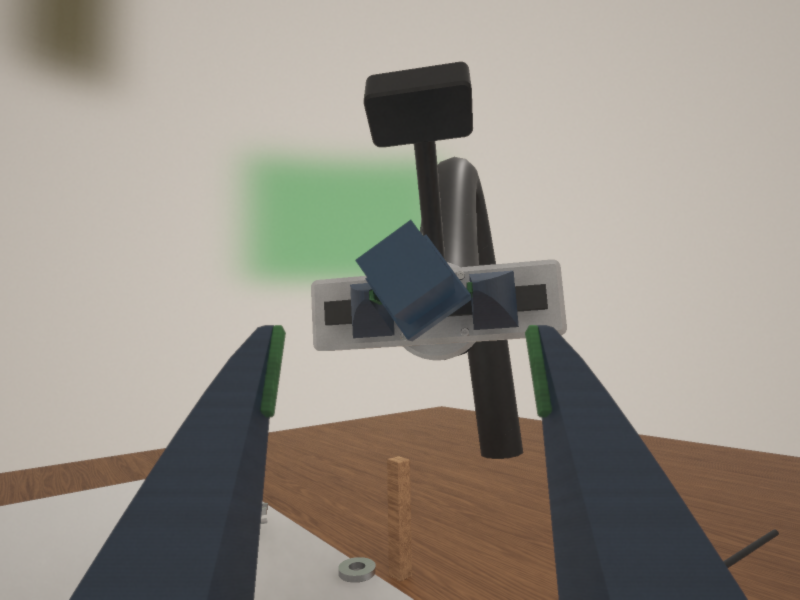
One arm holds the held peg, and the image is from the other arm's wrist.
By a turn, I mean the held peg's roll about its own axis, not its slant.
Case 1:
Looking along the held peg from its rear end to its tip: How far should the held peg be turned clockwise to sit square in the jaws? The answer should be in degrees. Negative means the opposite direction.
-31.4
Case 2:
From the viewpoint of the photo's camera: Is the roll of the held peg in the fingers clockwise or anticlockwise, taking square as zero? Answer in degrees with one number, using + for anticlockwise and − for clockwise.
+31.4
